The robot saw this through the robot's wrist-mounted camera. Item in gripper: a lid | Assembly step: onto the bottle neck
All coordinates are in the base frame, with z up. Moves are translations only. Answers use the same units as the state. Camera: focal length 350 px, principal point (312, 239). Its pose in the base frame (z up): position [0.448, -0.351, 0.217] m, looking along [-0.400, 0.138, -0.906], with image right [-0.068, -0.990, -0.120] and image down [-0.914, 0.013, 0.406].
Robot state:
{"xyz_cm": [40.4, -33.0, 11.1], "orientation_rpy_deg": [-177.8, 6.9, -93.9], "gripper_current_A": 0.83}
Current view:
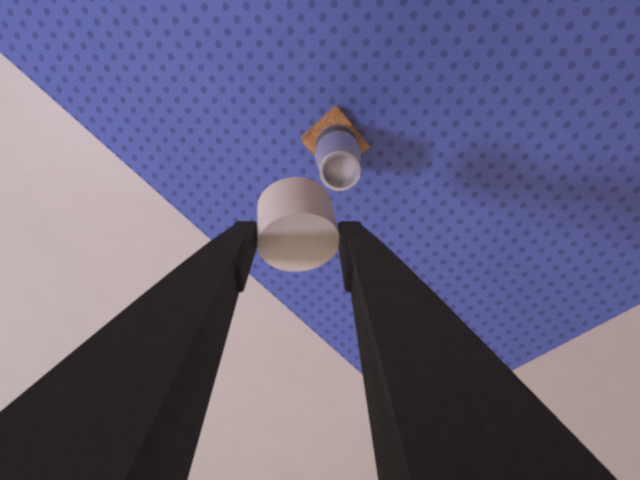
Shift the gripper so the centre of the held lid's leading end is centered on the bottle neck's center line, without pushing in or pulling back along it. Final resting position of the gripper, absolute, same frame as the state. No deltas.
[39.8, -34.8, 10.9]
